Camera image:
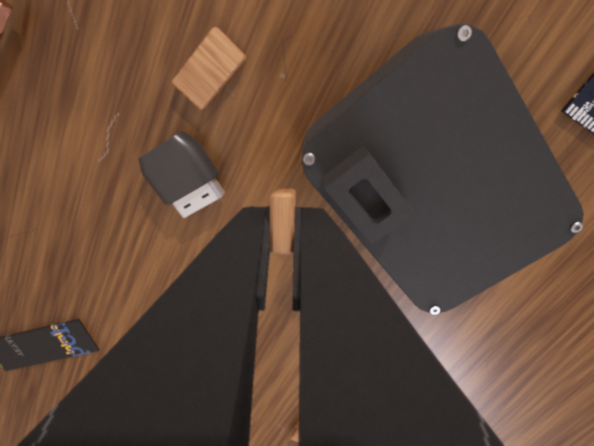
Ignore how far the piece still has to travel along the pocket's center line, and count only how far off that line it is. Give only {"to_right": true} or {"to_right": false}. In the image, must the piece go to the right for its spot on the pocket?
{"to_right": true}
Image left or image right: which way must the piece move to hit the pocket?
Image right
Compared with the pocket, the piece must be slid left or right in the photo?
Right
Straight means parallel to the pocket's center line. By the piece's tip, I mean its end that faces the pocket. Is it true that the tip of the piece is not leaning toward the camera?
Yes
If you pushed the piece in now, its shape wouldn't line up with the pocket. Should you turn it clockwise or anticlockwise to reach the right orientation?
Turn it anticlockwise.
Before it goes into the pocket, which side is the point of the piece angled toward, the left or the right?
It's angled toward the left.
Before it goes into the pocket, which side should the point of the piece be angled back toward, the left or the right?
It should be angled back toward the right.
